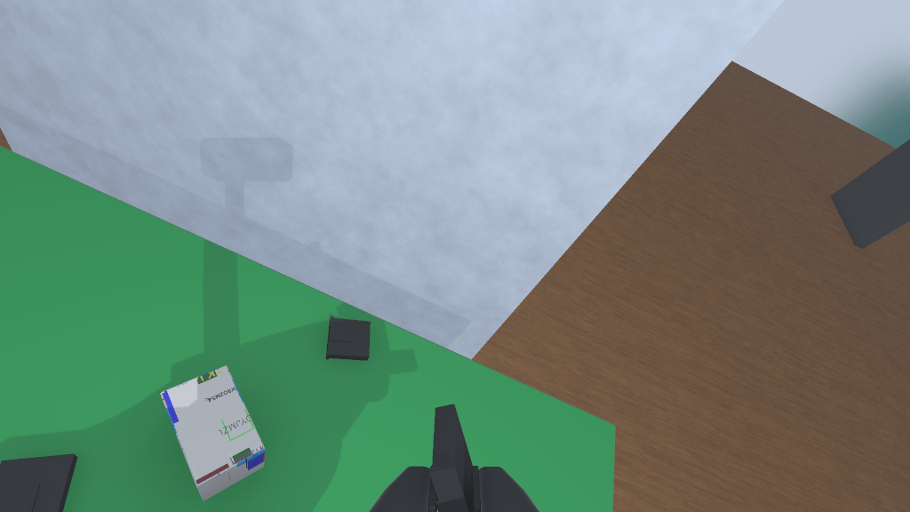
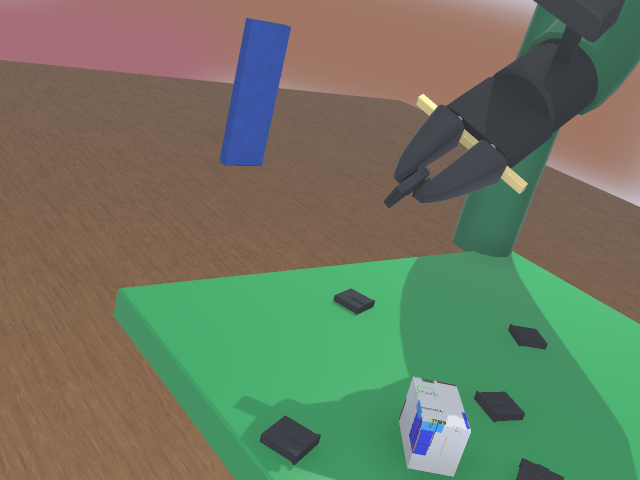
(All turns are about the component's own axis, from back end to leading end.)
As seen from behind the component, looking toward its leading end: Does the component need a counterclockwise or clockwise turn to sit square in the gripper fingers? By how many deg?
14 deg clockwise
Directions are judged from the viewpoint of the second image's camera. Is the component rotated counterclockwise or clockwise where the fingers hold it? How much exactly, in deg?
14 deg clockwise
